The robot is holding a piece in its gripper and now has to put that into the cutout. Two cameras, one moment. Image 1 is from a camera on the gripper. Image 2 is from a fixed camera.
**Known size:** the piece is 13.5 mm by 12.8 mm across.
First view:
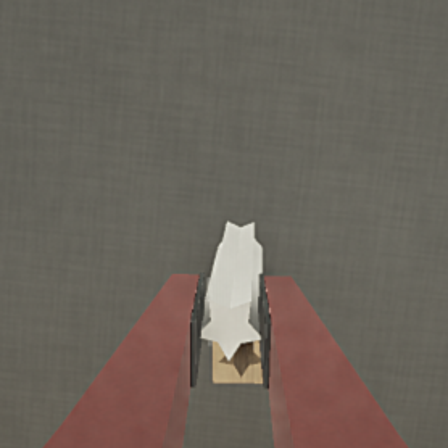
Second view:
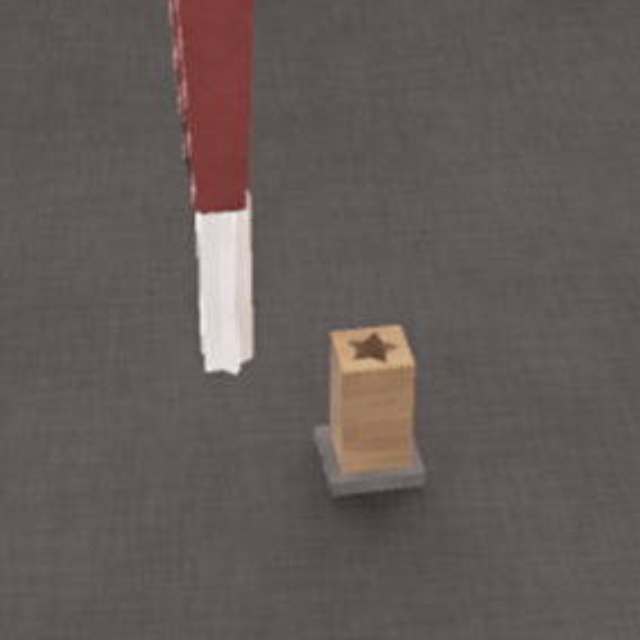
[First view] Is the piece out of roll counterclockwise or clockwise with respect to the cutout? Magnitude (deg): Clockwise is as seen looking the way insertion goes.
Clockwise, 1°
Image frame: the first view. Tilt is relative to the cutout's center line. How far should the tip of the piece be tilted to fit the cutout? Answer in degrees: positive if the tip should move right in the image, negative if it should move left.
-2°
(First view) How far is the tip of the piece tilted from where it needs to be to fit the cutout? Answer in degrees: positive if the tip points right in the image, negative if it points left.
+2°
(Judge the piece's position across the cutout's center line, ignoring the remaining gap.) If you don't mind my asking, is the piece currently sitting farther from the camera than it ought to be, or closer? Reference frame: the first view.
closer
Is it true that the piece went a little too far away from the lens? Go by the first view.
No
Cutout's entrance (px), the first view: x=241, y=355
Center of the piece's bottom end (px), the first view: x=240, y=239
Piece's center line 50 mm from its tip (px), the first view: x=233, y=298
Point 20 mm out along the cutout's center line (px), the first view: x=242, y=387
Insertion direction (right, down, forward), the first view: [0.02, -0.16, 0.99]
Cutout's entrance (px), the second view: x=372, y=348
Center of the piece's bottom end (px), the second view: x=226, y=359
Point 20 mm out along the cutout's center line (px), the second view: x=373, y=286
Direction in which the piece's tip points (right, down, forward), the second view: [-0.04, 0.74, 0.67]
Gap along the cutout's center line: 2 mm
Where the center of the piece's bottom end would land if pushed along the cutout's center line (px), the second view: x=226, y=364
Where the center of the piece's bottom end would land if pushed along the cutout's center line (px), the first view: x=240, y=238
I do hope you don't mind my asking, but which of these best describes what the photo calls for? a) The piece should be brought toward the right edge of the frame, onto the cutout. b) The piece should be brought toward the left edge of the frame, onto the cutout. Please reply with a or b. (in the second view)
a
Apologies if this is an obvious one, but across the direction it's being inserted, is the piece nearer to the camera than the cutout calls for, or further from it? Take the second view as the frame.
nearer
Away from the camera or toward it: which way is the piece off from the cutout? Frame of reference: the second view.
toward
